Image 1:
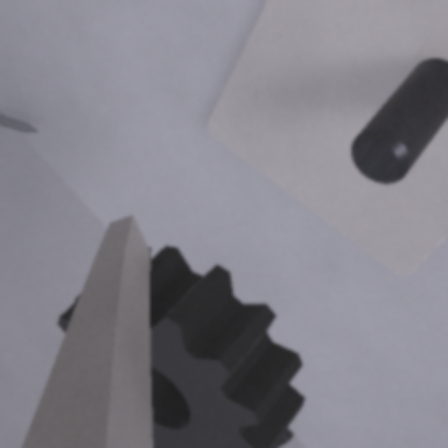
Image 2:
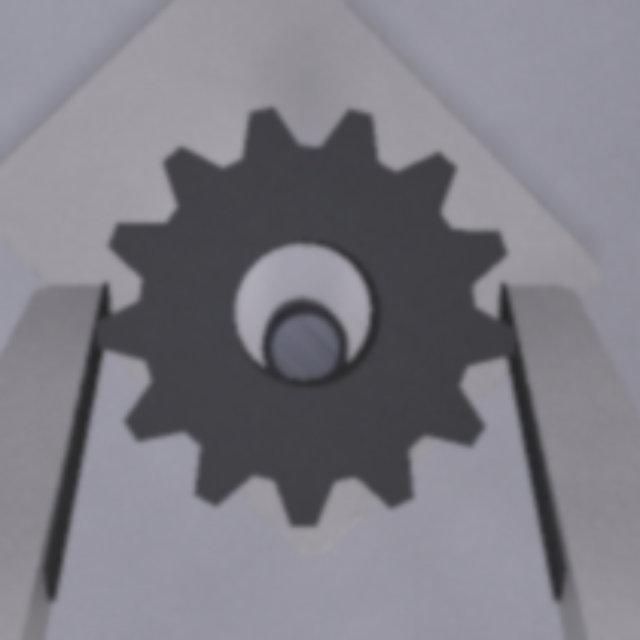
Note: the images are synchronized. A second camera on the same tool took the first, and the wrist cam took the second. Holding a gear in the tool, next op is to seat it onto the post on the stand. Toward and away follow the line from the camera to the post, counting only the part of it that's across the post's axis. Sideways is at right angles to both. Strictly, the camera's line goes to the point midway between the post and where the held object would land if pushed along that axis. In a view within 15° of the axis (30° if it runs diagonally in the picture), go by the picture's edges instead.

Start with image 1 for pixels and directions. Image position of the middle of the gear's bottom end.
[200, 343]
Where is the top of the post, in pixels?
[376, 161]
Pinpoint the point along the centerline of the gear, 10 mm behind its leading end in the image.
[168, 379]
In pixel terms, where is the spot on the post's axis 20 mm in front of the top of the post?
[336, 211]
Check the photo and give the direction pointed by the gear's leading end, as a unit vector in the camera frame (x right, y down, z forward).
[0.56, -0.58, 0.60]
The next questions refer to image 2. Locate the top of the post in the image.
[305, 348]
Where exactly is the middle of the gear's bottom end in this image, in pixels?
[302, 311]
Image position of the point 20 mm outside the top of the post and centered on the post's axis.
[307, 356]
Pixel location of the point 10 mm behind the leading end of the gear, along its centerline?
[306, 312]
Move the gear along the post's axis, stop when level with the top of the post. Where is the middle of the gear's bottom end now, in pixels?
[297, 297]
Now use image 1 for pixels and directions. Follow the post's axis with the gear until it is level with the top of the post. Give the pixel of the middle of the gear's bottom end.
[346, 167]
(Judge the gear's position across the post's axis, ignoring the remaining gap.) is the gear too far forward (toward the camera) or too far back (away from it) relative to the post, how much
too far back, 6.7 mm
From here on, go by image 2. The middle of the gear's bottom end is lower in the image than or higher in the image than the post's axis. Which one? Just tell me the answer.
higher
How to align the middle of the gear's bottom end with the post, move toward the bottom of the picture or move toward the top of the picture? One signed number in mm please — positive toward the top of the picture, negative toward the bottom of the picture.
-7.9
